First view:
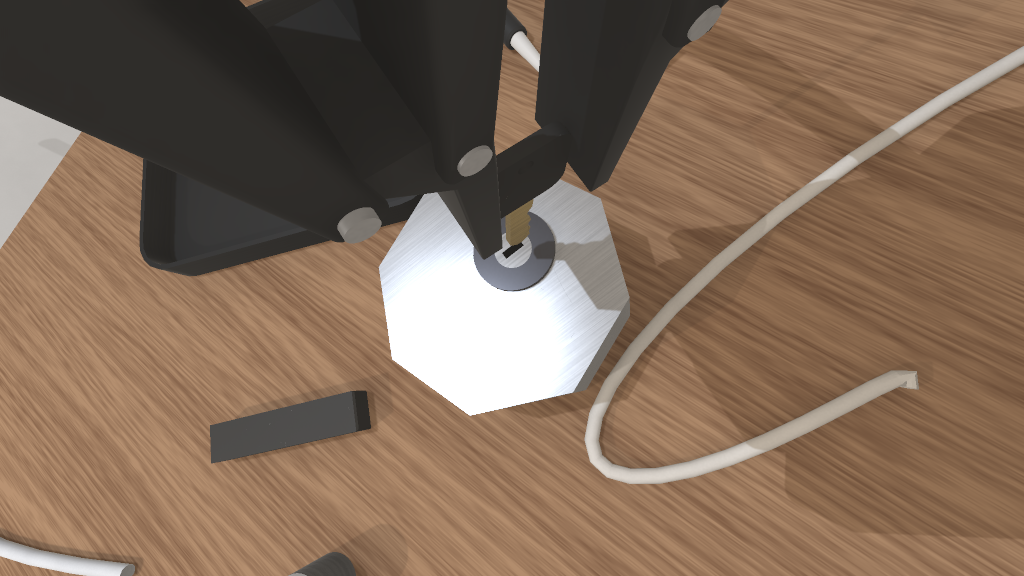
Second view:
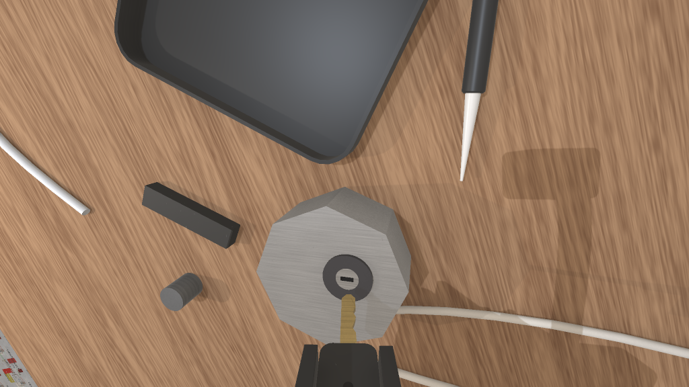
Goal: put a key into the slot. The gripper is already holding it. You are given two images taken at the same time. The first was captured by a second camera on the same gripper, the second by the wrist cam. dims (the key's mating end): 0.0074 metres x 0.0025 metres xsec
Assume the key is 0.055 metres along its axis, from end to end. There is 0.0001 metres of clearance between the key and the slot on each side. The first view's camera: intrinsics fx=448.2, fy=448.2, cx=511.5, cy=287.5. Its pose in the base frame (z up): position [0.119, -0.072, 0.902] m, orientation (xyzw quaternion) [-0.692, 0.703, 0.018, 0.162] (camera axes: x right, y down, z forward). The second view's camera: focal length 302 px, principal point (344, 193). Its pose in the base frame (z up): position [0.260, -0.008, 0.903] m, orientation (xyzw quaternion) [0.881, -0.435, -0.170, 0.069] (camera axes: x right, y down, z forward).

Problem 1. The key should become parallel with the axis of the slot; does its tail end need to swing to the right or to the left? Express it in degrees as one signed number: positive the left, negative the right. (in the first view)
+15
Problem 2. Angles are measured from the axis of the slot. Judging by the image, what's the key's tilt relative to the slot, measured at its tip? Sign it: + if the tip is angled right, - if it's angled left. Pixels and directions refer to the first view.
-15°
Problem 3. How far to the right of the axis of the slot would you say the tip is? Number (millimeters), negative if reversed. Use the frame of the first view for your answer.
+4.6
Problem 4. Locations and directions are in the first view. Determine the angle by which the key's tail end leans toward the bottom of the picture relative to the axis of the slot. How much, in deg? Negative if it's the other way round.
-1
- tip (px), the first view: (518, 239)
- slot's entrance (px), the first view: (512, 249)
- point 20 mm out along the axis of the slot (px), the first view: (496, 230)
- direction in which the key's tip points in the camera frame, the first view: [0.00, 0.23, 0.97]
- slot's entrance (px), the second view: (347, 279)
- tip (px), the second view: (348, 296)
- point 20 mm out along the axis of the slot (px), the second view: (337, 300)
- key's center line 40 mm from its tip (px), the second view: (348, 365)
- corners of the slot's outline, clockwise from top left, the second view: (340, 276), (353, 278), (353, 282), (340, 280)
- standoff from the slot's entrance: 11.0 mm
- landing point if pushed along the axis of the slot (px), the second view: (353, 284)
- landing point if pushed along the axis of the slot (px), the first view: (525, 249)
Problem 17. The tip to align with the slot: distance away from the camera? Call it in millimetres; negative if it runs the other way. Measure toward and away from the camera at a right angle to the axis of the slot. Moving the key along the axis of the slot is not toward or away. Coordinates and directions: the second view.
-1.6
